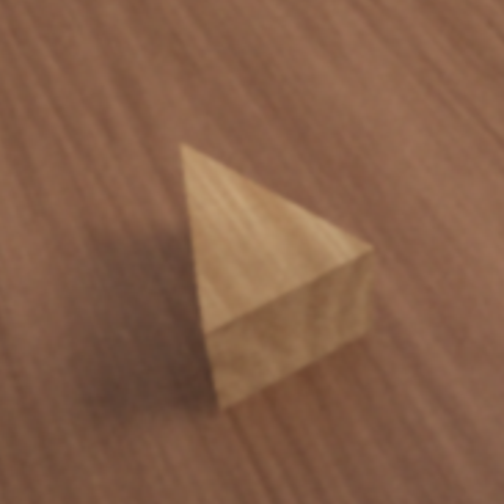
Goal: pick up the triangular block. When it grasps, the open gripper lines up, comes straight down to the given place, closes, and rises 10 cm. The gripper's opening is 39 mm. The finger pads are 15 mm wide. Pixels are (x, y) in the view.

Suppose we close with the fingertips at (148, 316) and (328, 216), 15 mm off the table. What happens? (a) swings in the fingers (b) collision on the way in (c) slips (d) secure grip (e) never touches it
d
